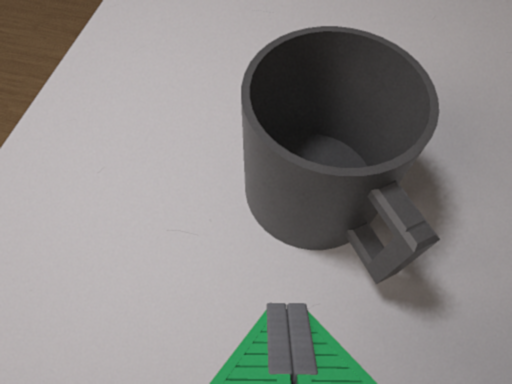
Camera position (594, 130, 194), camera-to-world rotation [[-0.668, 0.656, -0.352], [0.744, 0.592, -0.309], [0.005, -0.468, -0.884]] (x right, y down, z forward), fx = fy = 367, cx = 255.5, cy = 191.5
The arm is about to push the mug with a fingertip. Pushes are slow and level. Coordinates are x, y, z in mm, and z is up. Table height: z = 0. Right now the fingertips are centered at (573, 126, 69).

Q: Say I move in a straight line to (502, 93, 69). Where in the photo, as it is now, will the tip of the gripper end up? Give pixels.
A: (334, 135)

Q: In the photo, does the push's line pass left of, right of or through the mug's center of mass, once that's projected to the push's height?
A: Through it

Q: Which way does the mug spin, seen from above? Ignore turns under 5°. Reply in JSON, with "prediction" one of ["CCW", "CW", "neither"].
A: {"prediction": "neither"}

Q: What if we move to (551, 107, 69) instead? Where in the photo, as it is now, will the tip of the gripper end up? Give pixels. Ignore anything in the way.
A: (284, 239)

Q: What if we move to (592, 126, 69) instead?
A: (246, 369)

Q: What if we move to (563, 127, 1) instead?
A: (290, 328)

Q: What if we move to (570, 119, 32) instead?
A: (271, 319)
